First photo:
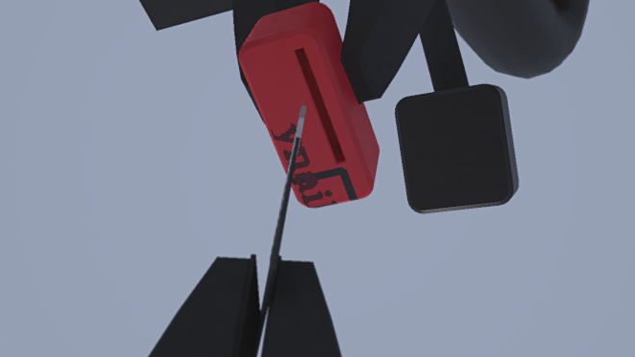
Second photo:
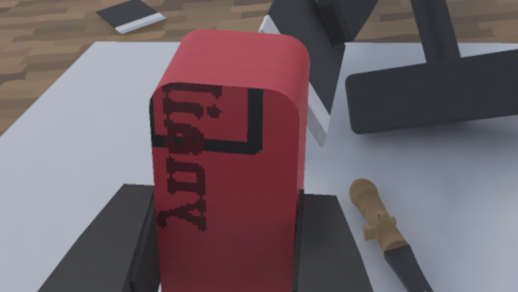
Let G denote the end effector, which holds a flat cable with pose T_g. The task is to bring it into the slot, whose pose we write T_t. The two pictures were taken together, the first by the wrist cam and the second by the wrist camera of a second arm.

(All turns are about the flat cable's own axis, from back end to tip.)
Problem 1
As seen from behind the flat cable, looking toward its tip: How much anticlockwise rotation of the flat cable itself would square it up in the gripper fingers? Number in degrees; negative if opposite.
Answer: 11
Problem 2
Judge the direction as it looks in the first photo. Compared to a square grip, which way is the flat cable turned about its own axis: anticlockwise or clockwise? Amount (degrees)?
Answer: clockwise, 11°
